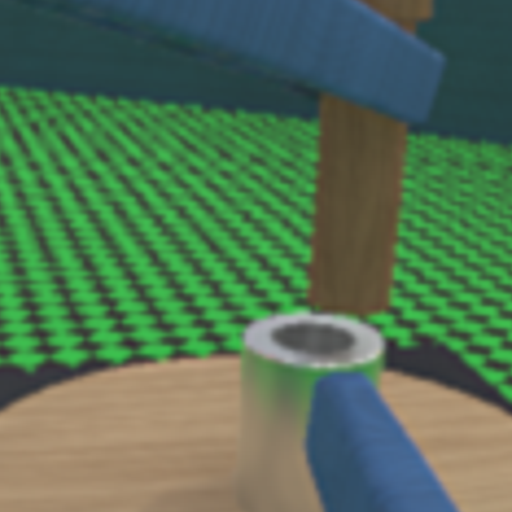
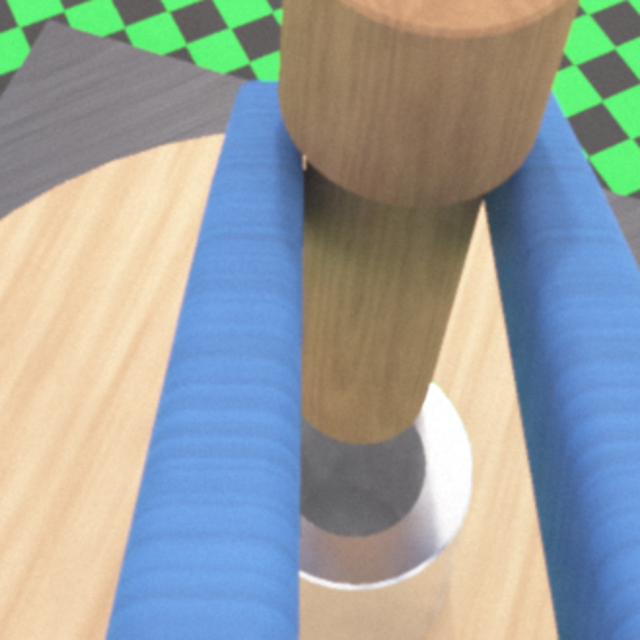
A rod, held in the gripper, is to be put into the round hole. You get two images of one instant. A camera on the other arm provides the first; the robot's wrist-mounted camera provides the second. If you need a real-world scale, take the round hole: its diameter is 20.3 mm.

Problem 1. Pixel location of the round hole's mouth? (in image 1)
(313, 337)

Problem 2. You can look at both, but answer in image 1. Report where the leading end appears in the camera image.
(348, 300)

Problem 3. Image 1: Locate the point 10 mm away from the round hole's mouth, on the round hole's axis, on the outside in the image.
(316, 296)

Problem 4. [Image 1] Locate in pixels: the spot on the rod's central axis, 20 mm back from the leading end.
(356, 217)

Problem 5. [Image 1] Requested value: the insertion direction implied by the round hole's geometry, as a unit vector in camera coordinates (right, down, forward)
[0.03, 0.95, 0.30]

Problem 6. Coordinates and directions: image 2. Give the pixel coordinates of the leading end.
(358, 372)

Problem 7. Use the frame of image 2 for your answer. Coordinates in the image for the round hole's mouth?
(352, 460)

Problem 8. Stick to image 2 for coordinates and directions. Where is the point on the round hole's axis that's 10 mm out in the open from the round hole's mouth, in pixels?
(354, 432)

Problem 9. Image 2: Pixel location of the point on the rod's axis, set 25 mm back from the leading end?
(374, 287)

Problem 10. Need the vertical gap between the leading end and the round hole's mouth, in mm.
7.6

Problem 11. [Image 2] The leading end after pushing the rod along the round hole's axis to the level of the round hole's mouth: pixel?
(356, 395)

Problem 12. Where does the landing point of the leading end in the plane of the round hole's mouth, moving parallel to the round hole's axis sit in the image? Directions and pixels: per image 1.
(346, 331)

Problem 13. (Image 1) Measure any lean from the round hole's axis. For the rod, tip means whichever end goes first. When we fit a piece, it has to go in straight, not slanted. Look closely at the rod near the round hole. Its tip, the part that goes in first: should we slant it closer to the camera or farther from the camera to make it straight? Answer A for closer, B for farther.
A

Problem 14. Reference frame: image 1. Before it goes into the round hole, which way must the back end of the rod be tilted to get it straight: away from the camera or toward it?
The back end must be tilted 2° away from the camera.

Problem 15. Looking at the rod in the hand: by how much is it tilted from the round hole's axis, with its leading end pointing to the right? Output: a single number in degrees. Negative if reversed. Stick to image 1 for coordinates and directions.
-2

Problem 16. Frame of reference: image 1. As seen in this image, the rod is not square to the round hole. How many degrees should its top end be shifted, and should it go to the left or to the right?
2 degrees, to the left

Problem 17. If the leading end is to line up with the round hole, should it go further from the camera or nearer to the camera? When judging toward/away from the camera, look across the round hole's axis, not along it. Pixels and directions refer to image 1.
Nearer

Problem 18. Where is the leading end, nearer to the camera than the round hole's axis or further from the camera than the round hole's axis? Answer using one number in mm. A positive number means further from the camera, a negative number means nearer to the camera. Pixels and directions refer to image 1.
5.4

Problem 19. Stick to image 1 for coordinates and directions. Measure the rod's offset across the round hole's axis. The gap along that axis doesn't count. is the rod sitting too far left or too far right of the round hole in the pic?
too far right

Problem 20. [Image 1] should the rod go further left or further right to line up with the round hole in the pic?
further left
